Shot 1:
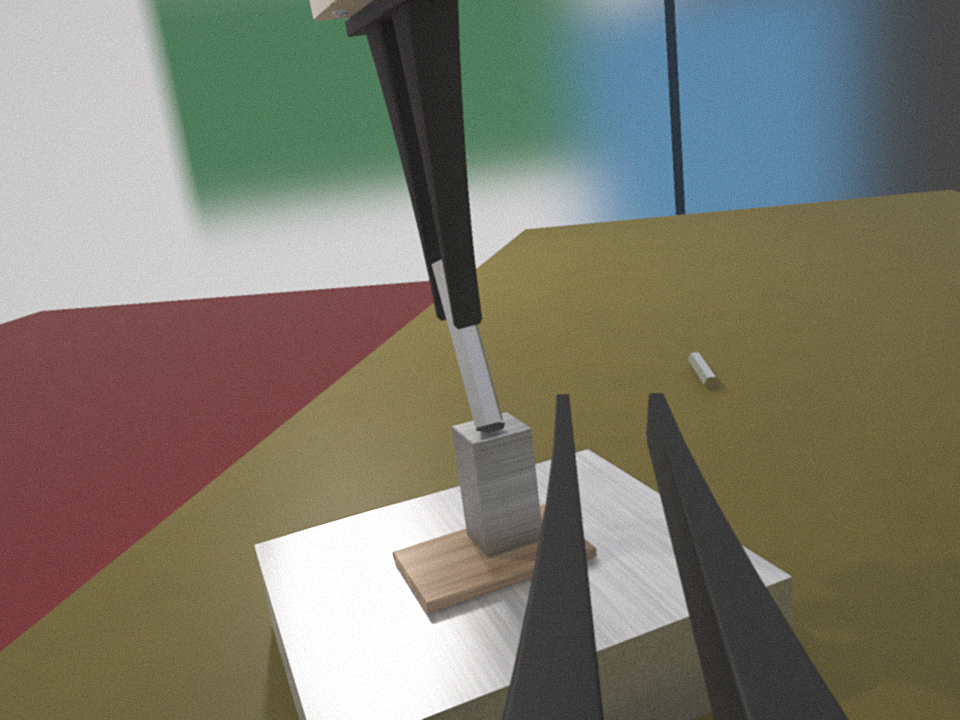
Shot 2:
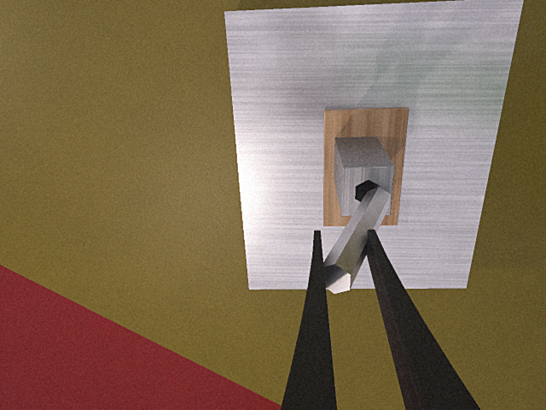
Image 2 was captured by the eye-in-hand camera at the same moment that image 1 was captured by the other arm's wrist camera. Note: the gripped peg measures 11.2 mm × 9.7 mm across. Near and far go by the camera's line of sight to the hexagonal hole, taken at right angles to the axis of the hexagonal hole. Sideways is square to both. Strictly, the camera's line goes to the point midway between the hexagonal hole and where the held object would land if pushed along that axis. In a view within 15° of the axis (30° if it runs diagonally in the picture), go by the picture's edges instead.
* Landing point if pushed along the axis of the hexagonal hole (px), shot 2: (377, 196)
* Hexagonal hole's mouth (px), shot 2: (367, 192)
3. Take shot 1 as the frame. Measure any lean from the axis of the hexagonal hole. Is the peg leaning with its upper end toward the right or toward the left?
Its upper end is leaning toward the left.
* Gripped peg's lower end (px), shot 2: (378, 198)
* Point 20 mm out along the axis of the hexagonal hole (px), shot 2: (375, 212)
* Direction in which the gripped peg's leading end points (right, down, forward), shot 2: [0.41, -0.43, 0.81]
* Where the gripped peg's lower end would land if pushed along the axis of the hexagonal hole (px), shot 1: (490, 431)
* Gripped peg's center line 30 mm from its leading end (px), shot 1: (468, 345)
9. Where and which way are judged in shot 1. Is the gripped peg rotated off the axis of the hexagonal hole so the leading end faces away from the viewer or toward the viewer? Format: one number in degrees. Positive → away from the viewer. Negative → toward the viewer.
-20
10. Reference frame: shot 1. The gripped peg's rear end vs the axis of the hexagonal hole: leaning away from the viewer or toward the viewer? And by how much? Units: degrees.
Away, 20°
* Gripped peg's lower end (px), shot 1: (489, 424)
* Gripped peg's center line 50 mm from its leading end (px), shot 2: (346, 258)
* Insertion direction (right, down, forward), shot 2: [0.05, -0.44, 0.89]
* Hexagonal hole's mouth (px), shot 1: (490, 426)
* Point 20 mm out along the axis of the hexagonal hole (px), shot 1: (484, 376)
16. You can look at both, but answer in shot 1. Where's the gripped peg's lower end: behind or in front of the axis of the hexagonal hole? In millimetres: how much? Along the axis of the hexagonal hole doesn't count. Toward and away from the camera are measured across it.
In front, 4.7 mm
